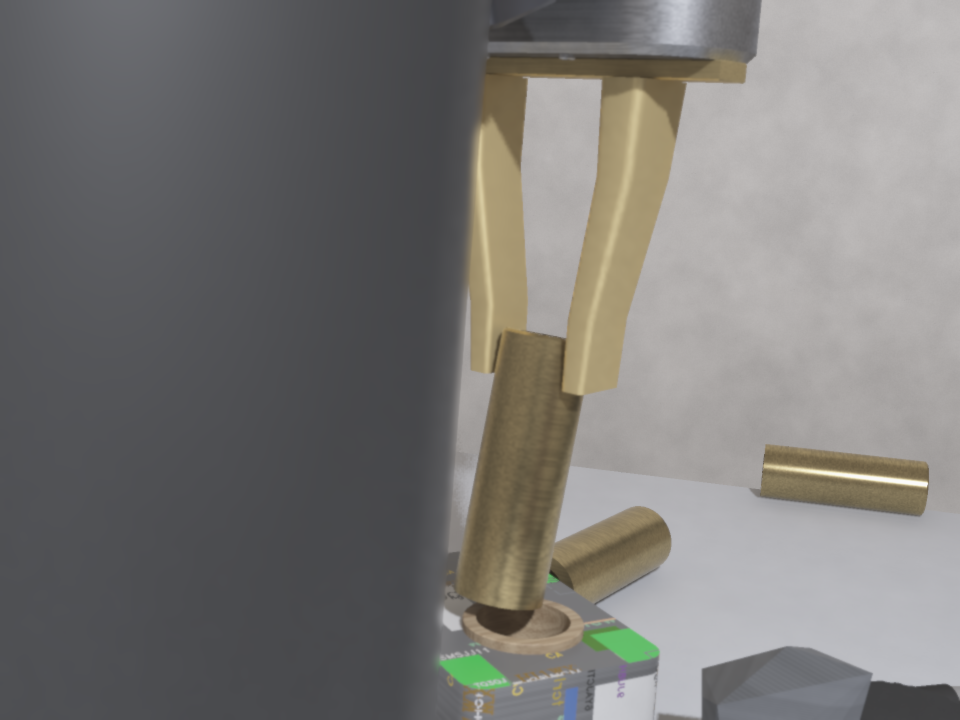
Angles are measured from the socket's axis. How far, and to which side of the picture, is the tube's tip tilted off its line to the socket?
7° to the left
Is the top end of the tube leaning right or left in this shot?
Right.
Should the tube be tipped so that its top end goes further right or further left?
left
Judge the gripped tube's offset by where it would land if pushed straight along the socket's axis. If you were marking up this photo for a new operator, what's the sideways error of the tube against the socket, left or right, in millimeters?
Left, 9.1 mm
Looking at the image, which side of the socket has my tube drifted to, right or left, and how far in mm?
Left, 9.1 mm
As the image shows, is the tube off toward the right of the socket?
No
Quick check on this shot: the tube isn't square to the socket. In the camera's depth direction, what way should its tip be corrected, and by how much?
Away from the camera, 9°
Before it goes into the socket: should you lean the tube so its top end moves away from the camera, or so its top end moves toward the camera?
toward
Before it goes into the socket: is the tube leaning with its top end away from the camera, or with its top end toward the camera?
away
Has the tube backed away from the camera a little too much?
Yes
